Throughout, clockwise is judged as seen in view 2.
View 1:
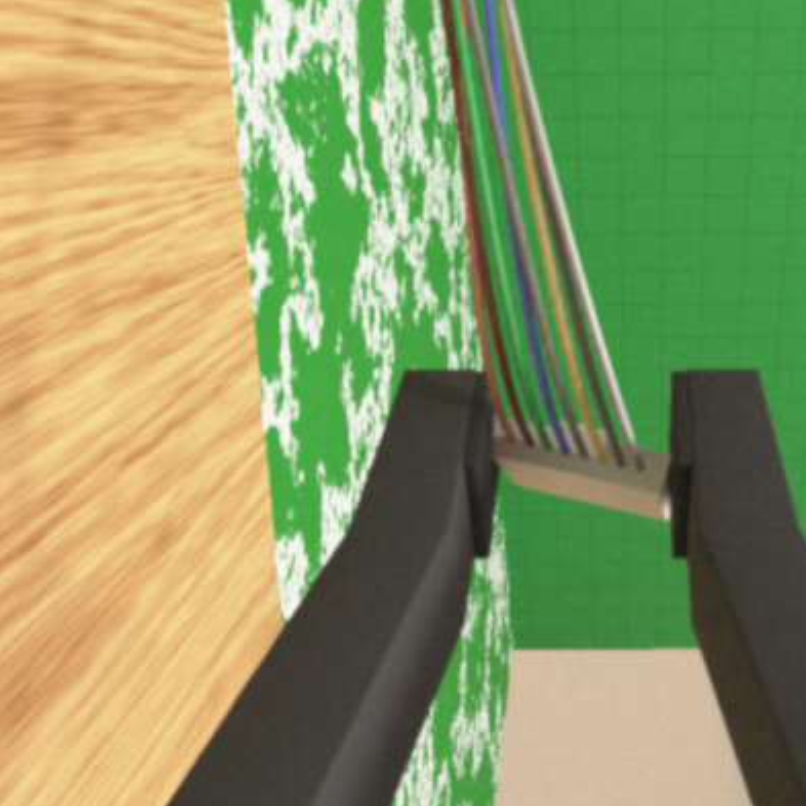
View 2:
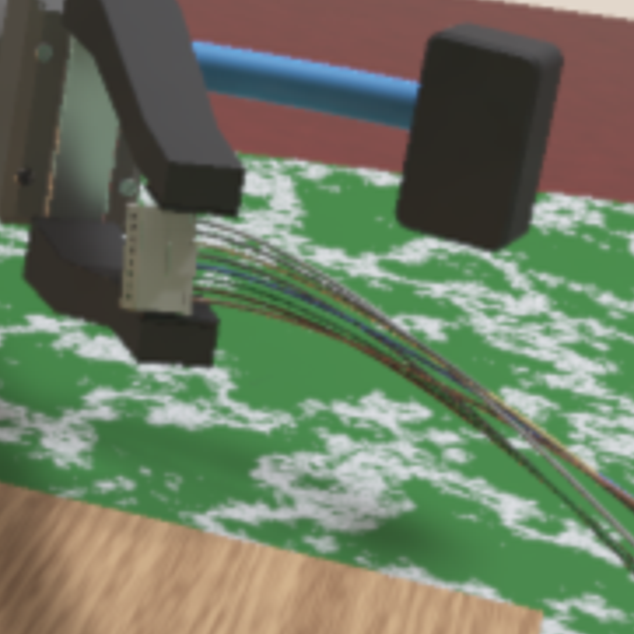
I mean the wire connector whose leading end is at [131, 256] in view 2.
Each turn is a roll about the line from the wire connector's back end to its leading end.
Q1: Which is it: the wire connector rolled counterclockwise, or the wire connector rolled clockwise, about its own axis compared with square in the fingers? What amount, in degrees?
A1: 15 degrees counterclockwise
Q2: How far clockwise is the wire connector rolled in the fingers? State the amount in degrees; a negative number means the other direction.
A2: -15
